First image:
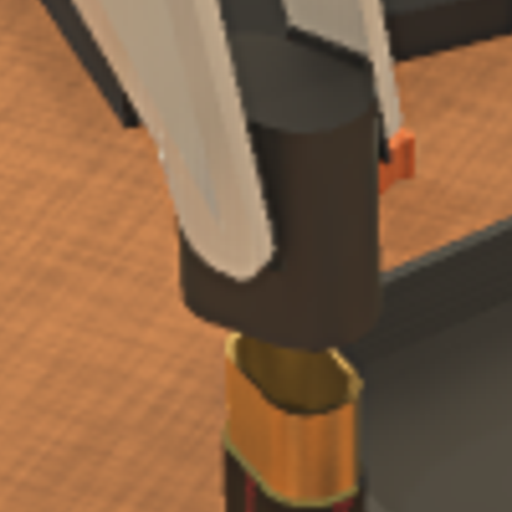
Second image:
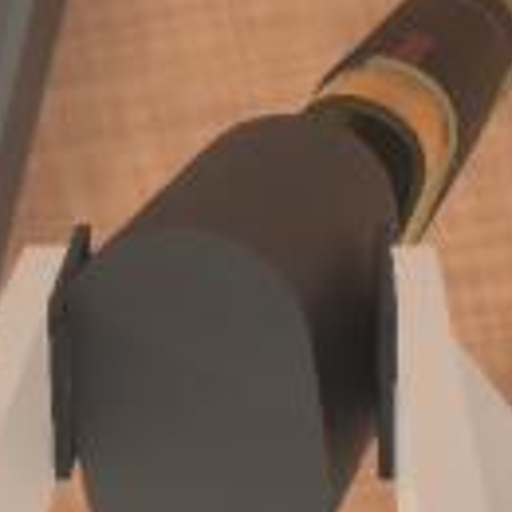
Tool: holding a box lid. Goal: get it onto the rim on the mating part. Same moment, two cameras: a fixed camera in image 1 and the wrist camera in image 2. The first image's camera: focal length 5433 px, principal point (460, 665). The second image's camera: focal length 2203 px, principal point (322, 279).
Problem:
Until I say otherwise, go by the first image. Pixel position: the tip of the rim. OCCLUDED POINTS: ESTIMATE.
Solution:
(292, 365)
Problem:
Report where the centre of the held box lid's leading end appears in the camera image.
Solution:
(280, 301)
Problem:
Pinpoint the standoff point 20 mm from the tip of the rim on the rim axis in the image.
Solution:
(290, 235)
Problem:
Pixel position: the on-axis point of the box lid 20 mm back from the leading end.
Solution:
(276, 166)
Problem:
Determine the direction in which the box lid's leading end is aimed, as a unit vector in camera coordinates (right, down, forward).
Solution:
[0.01, 0.77, 0.64]
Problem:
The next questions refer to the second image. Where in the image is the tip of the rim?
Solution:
(330, 217)
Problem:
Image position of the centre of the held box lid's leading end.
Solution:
(300, 271)
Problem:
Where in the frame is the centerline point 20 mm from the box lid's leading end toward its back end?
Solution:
(239, 355)
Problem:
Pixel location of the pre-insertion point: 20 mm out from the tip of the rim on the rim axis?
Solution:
(279, 284)
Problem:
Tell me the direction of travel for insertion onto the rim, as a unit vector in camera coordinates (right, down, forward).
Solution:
[0.19, -0.27, 0.94]
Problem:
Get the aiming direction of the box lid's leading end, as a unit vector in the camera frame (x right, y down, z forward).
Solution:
[0.20, -0.30, 0.93]
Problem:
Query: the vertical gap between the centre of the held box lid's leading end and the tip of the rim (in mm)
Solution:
8.3 mm
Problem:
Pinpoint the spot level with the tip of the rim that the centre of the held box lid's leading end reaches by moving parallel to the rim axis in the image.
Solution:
(320, 244)
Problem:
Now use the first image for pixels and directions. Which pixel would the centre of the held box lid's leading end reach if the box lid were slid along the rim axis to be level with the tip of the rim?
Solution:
(281, 355)
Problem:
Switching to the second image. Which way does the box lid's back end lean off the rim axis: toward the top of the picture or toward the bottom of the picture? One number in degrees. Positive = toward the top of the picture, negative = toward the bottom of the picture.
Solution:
-2
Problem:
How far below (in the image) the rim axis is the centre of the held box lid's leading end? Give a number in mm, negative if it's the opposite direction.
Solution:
2.3
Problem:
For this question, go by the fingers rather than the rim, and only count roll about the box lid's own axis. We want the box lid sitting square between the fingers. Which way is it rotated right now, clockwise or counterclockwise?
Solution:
Right now it's rotated counterclockwise, by 8°.
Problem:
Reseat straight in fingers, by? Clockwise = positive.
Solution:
+8°
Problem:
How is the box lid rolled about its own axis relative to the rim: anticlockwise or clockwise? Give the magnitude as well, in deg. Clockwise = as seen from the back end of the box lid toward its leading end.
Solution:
Anticlockwise, 30 deg
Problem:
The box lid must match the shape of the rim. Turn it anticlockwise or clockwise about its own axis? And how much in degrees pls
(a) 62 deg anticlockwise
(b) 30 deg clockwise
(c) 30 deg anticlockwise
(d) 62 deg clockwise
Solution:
b
